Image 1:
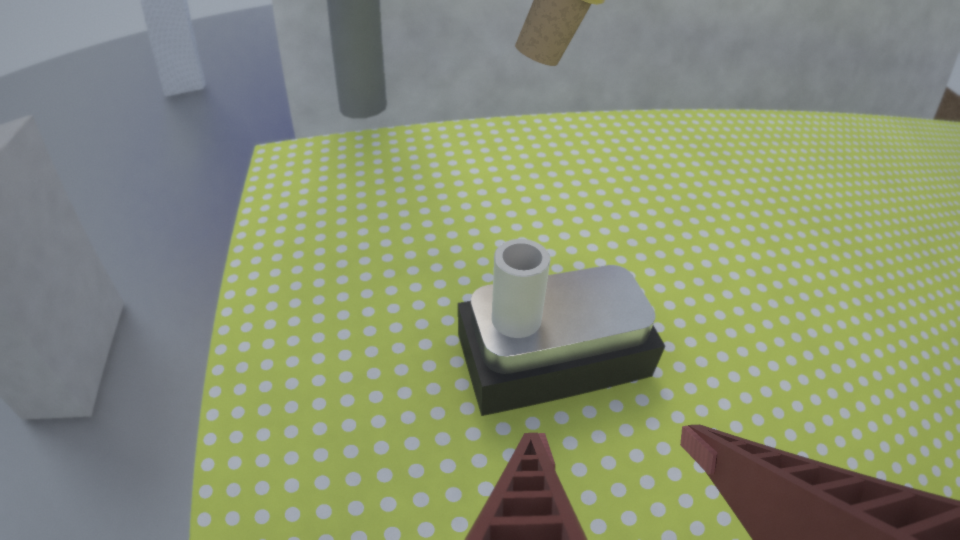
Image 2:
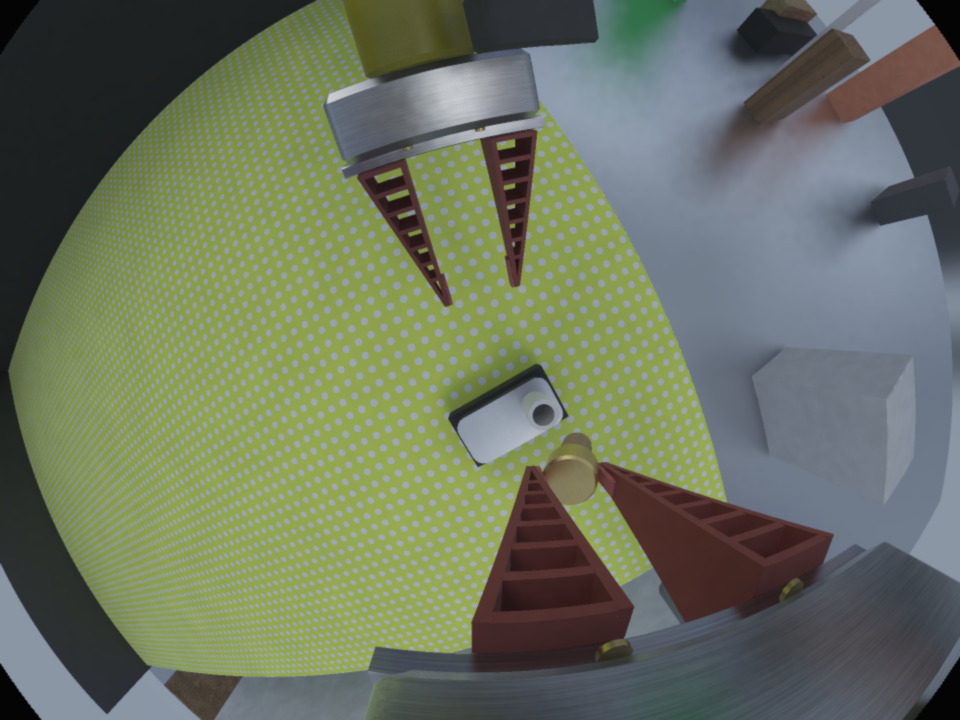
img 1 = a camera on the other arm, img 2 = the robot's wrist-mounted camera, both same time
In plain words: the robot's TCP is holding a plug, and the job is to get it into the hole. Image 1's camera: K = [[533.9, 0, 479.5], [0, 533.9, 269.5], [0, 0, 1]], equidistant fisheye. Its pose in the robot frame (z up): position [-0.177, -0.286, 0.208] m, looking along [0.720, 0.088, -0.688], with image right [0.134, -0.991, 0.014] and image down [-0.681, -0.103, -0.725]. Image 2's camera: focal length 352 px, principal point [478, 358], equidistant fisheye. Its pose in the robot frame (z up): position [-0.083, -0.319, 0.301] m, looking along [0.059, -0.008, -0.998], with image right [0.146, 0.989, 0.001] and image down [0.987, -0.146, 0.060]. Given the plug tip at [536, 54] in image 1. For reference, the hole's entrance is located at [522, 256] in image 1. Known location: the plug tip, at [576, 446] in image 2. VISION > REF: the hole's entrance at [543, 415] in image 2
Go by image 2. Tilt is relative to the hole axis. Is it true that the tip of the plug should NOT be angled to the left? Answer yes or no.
no
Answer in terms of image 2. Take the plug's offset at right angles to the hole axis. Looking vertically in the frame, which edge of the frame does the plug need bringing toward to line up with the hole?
The bottom edge
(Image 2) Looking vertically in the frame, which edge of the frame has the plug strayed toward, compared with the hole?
The top edge
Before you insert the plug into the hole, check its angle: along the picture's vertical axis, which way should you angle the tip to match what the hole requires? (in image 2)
Down
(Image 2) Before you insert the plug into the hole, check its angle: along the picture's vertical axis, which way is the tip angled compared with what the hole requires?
Up
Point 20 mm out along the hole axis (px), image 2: [549, 422]
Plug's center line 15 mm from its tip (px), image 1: [558, 9]
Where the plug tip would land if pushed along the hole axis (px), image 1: [520, 262]
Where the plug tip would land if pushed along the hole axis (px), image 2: [543, 409]
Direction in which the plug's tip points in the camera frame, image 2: [0.33, -0.15, 0.93]
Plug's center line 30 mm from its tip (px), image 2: [570, 476]
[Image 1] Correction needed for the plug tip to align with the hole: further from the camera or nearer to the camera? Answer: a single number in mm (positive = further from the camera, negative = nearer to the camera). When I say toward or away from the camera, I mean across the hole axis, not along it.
4
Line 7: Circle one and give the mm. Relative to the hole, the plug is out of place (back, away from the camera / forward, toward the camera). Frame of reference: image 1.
Forward, toward the camera, 4 mm
